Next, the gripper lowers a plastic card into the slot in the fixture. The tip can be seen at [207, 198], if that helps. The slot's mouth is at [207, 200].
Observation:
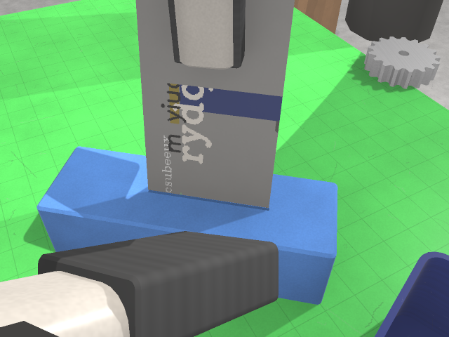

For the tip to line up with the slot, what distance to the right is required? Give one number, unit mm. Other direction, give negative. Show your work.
Tip at [207, 198], slot at [207, 200]
Gap along the axis ≈ 1.1 mm
Pushed straight in, it lands at [207, 200]
Its miss has a component of 0.0 px to the left
Scale that way ≈ 2.27 px/mm
Offset = 0.0 / 2.27 = 0.0 mm
=> 0.0
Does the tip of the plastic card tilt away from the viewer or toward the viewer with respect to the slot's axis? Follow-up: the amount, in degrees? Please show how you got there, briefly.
If it were straight, the plastic card would be seen about 42° from end-on
It's seen about 52° from end-on
Its back end leans 52 - 42 = 10° away from the viewer, so its tip points toward the viewer
=> 10 degrees toward
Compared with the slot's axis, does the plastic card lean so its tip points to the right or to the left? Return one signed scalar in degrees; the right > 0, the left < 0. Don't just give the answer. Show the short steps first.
Tip at [207, 198]
50 mm back along its center line: [210, 92]
If it were straight, that would be at [205, 104]
The difference has a component of 5.6 px to the right
At about 2.72 px/mm, that's 5.6 / 2.72 = 2.1 mm
Its back end leans asin(2.1 / 50) = 2° that way, so its tip points to the left
=> -2
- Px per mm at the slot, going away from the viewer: 1.7
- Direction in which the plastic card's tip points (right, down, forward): [-0.04, 0.83, 0.55]
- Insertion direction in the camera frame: [-0.01, 0.72, 0.69]
